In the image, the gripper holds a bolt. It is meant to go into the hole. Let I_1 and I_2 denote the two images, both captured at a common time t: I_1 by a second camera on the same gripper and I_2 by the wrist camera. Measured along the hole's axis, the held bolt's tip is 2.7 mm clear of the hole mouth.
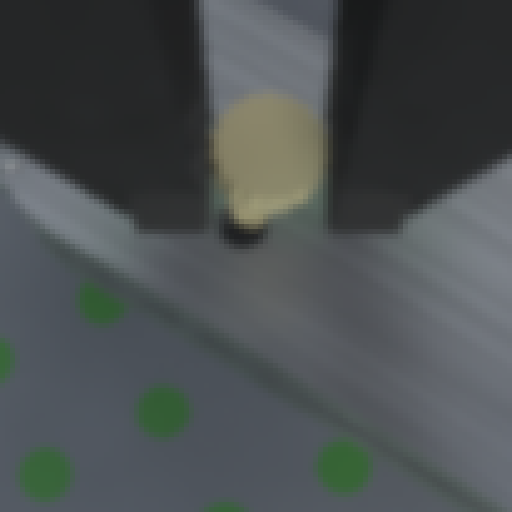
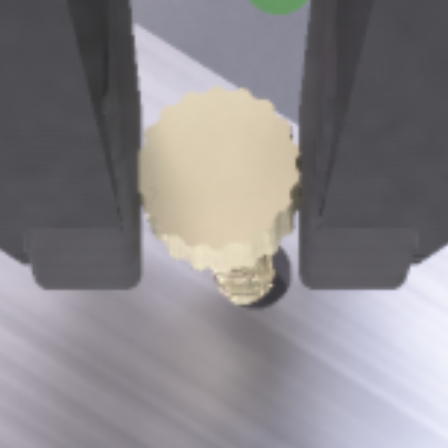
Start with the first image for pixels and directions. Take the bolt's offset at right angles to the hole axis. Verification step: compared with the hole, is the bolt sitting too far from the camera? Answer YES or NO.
YES

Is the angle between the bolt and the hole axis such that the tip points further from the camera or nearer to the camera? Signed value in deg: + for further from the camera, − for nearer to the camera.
2

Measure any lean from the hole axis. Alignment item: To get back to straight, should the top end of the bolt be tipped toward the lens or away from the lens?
The top end should be tipped 2° away from the lens.

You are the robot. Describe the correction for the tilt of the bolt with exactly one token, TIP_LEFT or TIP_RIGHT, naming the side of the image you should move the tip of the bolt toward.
TIP_RIGHT

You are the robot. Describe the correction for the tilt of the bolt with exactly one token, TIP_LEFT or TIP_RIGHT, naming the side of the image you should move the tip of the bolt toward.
TIP_RIGHT

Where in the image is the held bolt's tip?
(250, 206)

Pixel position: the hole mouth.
(242, 223)

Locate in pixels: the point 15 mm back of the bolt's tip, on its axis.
(264, 165)

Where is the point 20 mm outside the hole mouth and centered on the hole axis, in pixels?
(239, 162)

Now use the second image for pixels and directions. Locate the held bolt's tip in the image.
(244, 275)

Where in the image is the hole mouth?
(255, 272)

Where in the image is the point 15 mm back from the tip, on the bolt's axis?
(225, 202)

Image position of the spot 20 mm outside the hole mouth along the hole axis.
(261, 180)

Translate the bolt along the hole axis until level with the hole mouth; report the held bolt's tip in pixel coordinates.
(244, 286)

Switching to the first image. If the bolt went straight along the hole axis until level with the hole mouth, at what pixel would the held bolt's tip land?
(251, 214)

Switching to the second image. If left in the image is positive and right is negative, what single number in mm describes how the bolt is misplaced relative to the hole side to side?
+0.9 mm

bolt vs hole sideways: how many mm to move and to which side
0.9 mm, right
